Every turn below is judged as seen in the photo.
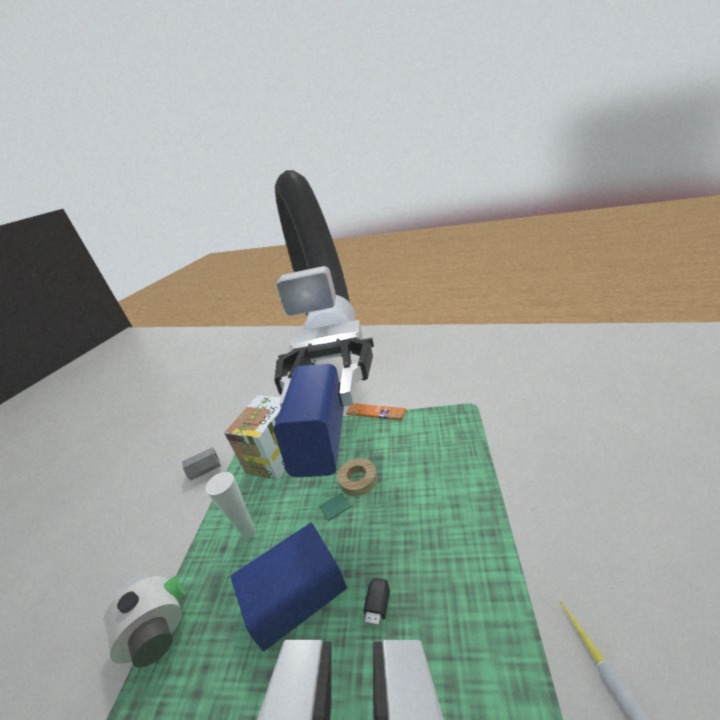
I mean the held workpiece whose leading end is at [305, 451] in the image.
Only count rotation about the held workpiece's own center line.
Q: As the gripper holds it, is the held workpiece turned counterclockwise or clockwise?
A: clockwise

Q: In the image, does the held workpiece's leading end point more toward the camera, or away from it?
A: toward
